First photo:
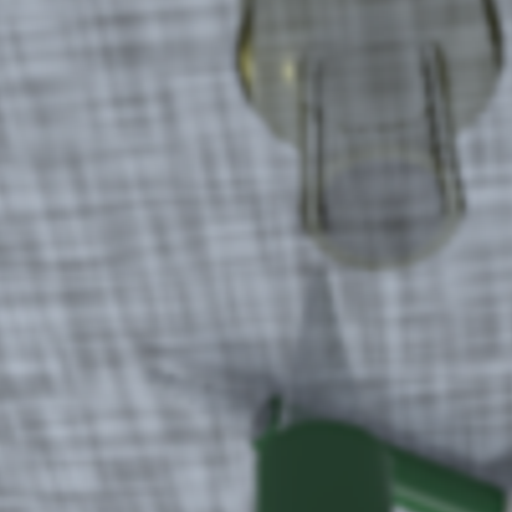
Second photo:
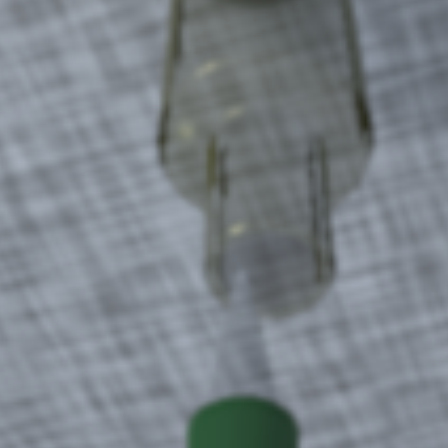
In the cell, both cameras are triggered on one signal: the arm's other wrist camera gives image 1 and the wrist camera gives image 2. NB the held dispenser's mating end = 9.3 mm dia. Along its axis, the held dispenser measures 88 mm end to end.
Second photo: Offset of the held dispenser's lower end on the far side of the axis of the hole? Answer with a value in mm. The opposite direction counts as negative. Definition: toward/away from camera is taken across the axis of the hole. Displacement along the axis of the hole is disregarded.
-6.7
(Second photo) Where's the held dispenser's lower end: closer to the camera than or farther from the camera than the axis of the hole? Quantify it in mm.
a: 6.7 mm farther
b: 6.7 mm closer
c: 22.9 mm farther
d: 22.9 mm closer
b
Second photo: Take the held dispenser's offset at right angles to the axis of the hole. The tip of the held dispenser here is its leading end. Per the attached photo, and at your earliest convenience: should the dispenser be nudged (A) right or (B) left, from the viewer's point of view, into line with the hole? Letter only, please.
A
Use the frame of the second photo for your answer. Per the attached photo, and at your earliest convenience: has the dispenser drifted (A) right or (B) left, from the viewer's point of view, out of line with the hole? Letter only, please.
B
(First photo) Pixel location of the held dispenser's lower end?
(318, 275)
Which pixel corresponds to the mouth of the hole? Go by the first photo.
(382, 210)
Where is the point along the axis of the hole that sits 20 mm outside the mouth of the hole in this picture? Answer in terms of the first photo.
(392, 329)
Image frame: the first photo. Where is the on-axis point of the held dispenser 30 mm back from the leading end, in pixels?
(322, 477)
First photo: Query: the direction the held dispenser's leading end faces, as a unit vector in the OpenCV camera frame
[0.01, -0.42, 0.91]
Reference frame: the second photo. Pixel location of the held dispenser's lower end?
(242, 276)
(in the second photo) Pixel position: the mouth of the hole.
(270, 272)
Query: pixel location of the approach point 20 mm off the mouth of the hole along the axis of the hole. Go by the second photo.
(273, 372)
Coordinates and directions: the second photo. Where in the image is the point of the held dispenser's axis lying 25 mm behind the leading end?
(242, 411)
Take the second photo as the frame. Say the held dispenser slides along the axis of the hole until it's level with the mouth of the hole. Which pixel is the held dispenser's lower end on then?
(241, 236)
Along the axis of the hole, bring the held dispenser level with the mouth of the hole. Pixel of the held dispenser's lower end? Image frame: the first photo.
(317, 228)
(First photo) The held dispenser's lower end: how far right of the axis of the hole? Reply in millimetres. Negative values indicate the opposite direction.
-7.4
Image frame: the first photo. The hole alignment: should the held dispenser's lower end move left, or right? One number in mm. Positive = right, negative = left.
7.4
